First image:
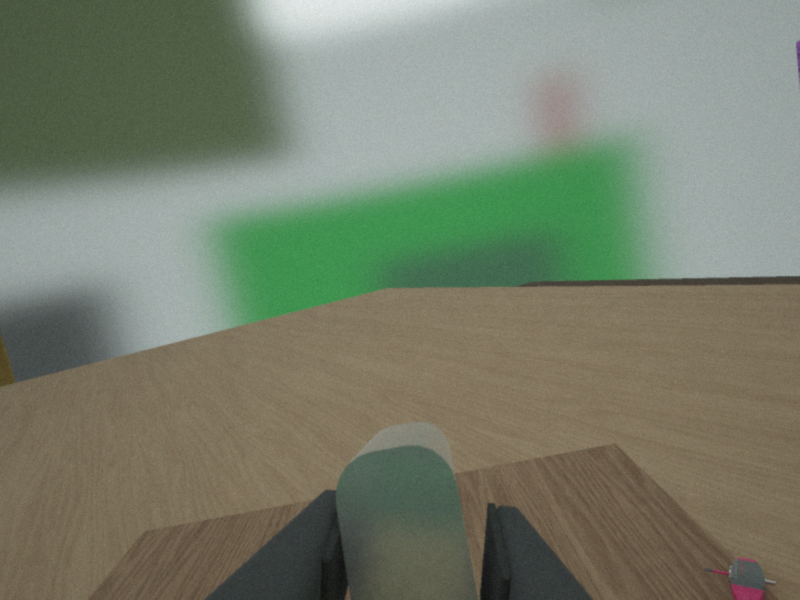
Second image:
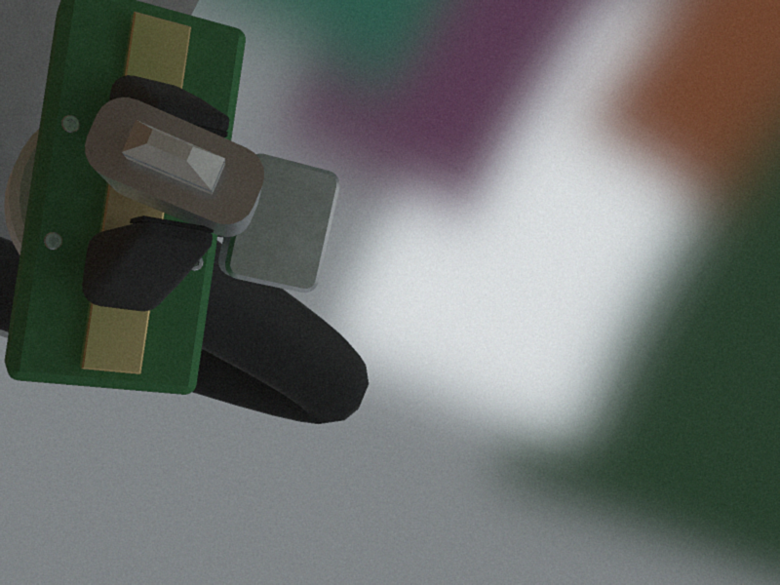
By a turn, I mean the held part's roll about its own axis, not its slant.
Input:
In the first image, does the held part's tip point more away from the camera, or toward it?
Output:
Away
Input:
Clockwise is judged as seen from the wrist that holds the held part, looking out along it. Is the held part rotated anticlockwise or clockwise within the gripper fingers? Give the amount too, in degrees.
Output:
Anticlockwise, 14 degrees
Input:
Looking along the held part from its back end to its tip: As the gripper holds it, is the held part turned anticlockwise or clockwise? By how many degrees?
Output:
Anticlockwise, 14 degrees
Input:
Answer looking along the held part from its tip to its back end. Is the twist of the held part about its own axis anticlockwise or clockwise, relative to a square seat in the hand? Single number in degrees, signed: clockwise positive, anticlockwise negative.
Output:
14
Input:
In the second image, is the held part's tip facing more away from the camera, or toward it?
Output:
Toward
